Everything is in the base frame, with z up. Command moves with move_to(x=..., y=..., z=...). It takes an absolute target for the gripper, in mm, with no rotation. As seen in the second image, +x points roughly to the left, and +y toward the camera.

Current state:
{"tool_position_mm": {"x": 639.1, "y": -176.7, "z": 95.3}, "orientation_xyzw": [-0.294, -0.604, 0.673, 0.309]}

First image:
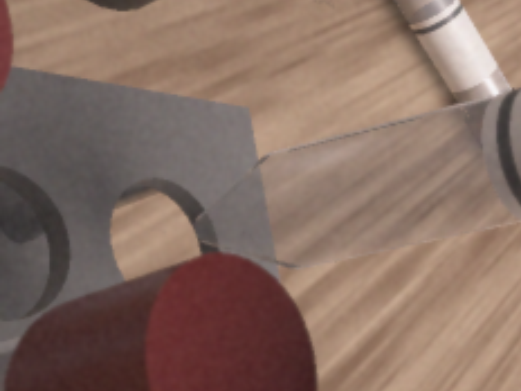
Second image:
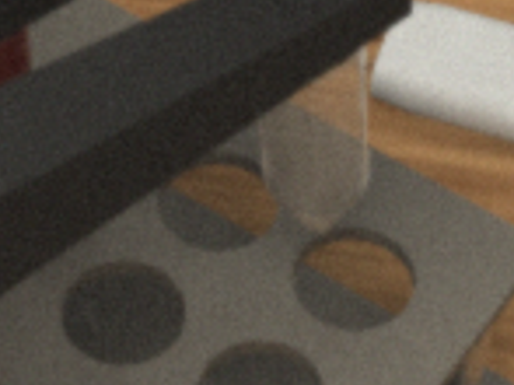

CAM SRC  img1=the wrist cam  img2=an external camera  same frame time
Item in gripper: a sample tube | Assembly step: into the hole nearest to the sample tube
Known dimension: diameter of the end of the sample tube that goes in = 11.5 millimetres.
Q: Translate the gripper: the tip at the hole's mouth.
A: move_to(x=634.6, y=-175.8, z=86.3)
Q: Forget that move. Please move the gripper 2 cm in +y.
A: move_to(x=639.1, y=-156.7, z=95.3)
